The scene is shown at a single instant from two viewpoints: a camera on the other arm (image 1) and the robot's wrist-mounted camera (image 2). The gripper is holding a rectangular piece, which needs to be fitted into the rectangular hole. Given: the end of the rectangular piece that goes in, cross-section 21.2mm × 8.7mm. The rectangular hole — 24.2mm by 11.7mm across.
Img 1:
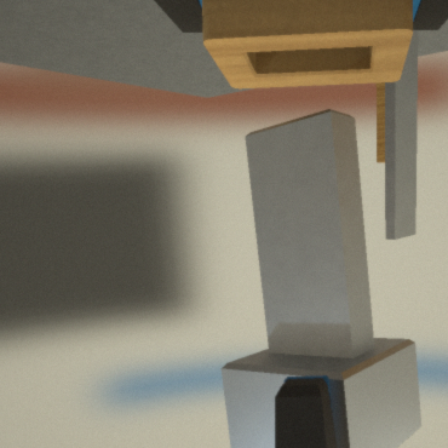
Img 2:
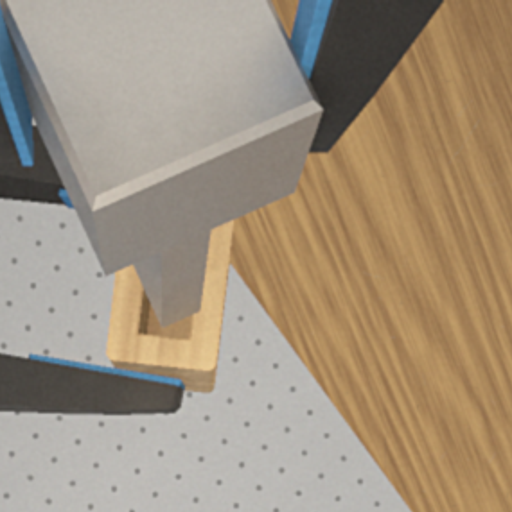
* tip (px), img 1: [298, 123]
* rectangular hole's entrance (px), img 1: [310, 63]
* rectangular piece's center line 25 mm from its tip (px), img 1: [310, 248]
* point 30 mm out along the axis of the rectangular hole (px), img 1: [311, 214]
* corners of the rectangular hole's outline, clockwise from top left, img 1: [245, 53], [372, 47], [370, 71], [256, 76]
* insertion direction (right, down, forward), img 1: [-0.01, -1.00, -0.08]
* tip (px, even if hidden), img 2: [160, 275]
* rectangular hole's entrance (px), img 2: [169, 282]
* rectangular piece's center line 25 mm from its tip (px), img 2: [159, 218]
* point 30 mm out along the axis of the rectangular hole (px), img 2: [161, 231]
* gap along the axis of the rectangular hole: 12.1 mm
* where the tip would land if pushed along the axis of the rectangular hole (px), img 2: [163, 293]
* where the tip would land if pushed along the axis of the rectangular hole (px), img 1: [297, 61]

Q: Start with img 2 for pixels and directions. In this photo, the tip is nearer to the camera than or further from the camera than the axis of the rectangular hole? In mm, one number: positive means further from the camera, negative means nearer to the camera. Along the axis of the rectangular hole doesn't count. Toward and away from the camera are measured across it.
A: -2.1

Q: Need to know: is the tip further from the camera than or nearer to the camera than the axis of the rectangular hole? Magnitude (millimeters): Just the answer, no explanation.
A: 2.1 mm nearer

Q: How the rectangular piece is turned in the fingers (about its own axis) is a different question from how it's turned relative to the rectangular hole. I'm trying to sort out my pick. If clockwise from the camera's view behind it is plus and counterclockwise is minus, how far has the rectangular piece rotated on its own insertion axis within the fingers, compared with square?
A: -23°

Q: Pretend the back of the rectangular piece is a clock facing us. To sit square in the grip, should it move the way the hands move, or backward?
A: It should move the way the hands move, 23°.

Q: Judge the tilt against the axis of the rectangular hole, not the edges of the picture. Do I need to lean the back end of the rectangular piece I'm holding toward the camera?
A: Yes.

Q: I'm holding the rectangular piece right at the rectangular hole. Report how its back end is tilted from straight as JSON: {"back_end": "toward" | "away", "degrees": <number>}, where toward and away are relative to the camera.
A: {"back_end": "away", "degrees": 4}

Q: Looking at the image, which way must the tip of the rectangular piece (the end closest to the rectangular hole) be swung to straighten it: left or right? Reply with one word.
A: right

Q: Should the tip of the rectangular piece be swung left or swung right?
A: It should be swung right.

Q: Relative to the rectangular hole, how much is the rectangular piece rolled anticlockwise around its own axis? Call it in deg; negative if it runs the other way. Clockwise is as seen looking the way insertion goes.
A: 31

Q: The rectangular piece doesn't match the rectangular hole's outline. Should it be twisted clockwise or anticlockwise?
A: clockwise

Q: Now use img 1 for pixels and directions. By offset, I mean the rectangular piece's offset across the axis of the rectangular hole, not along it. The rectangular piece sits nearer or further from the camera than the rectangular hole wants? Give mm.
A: Nearer, 0.9 mm.
